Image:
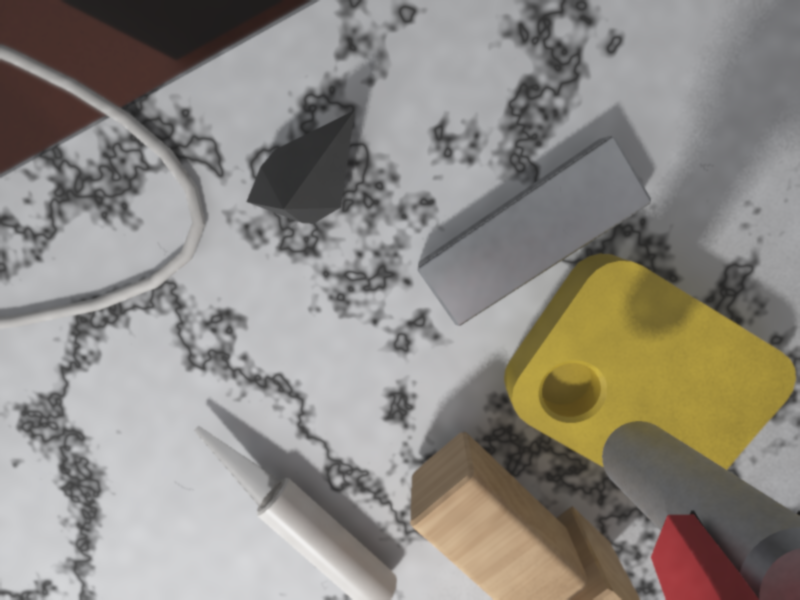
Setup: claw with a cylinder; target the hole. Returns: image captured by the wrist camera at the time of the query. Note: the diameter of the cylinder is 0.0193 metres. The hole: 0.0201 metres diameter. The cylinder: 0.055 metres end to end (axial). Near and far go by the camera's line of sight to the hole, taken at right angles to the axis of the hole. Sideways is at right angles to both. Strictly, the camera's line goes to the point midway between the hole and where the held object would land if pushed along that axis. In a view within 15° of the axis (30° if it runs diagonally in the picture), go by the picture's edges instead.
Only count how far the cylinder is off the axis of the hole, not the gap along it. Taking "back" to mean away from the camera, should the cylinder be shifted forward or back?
forward
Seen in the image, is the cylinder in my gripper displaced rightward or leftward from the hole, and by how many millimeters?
Rightward, 3.5 mm
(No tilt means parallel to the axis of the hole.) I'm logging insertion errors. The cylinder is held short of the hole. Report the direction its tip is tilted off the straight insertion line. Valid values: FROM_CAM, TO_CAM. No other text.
FROM_CAM
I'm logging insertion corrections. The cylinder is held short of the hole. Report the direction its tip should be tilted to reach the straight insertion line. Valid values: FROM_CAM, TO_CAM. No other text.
TO_CAM
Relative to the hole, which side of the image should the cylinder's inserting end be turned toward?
Right
